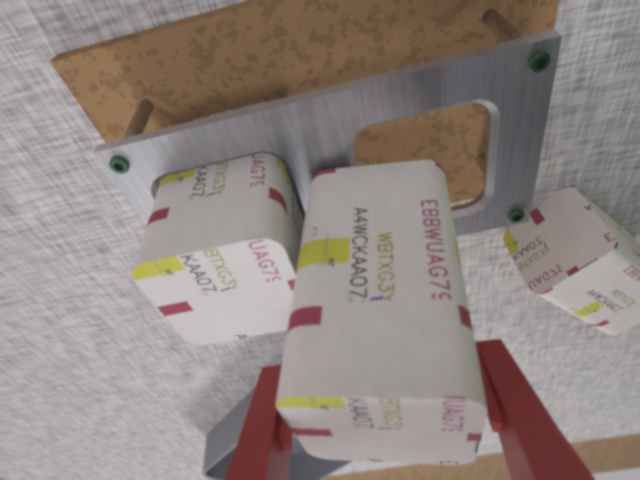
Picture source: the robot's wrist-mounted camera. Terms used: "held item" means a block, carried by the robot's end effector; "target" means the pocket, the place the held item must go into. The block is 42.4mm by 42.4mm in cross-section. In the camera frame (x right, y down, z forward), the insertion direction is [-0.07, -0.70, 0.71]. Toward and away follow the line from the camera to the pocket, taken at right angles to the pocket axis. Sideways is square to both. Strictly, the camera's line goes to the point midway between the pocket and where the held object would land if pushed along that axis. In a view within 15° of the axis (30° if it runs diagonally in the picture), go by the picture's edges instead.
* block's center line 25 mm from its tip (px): (380, 271)
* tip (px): (379, 213)
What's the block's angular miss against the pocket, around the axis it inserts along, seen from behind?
1.7 degrees clockwise
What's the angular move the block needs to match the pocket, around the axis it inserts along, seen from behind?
1.7 degrees counterclockwise
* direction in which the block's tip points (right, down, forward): [0.09, -0.73, 0.68]
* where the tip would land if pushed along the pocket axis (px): (377, 204)
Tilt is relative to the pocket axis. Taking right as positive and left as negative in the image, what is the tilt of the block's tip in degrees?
9.6°
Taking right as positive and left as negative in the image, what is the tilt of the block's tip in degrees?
9.6°
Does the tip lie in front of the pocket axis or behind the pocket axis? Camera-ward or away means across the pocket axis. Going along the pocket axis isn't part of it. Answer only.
behind
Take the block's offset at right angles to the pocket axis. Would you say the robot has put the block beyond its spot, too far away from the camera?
Yes
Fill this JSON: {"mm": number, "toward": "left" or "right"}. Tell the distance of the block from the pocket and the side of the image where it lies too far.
{"mm": 18.1, "toward": "left"}
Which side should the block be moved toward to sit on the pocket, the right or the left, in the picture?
right
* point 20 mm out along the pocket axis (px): (441, 214)
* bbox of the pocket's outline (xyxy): [350, 100, 494, 232]
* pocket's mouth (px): (424, 174)
